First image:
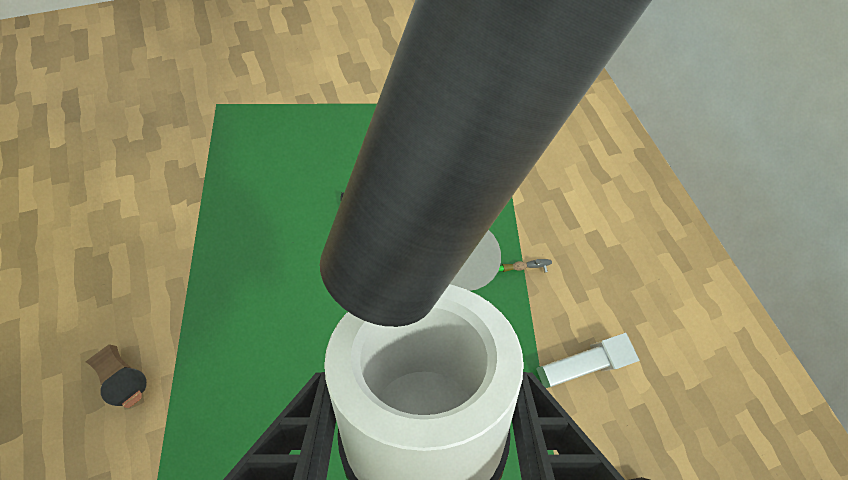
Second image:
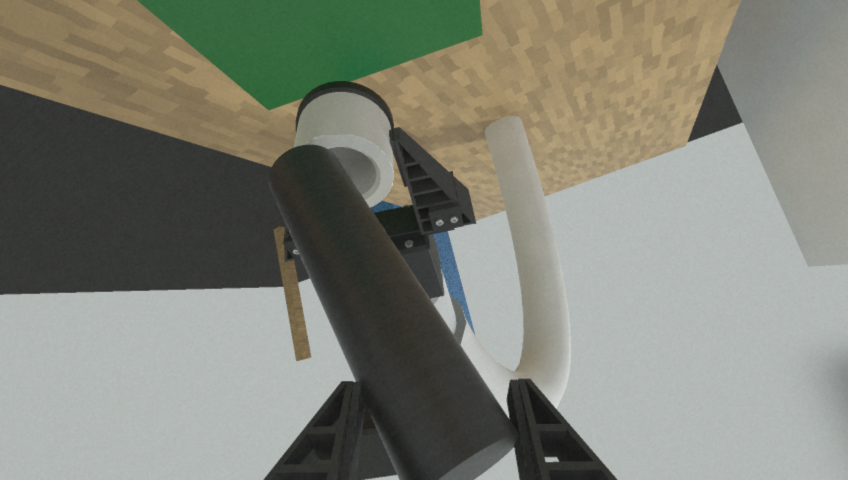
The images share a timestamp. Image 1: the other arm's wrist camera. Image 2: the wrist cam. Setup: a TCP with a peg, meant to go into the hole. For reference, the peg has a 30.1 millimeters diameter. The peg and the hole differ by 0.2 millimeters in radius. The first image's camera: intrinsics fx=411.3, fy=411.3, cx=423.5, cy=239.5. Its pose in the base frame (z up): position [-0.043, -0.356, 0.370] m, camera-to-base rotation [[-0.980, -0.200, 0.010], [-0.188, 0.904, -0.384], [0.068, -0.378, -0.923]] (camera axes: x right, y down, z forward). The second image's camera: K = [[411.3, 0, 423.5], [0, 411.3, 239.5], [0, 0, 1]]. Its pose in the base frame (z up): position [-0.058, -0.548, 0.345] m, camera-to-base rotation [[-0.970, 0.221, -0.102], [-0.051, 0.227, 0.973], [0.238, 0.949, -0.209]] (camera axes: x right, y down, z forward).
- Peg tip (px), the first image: [381, 273]
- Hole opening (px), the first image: [424, 349]
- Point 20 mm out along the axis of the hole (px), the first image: [424, 290]
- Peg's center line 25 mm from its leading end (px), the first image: [421, 198]
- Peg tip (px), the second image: [306, 176]
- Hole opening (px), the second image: [342, 177]
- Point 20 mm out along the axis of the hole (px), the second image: [340, 208]
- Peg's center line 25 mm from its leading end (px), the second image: [326, 213]
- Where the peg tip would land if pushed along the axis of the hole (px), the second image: [308, 158]
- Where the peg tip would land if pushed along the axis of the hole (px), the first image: [384, 306]

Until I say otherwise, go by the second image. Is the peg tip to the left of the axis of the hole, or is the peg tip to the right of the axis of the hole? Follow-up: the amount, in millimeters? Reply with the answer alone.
15.5 mm left

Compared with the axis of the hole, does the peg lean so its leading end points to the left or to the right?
Left

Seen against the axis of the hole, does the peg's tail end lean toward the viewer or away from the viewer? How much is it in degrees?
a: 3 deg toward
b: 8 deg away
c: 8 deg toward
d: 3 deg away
c

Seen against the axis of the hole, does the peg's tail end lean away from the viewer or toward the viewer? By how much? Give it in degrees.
8 deg toward

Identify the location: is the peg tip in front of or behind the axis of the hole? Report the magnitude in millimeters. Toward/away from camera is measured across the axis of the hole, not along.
7.6 mm in front

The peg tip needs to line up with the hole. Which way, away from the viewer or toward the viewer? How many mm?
7.6 mm away

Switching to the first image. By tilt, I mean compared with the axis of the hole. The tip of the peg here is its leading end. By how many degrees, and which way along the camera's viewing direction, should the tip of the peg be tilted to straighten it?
6° toward the camera
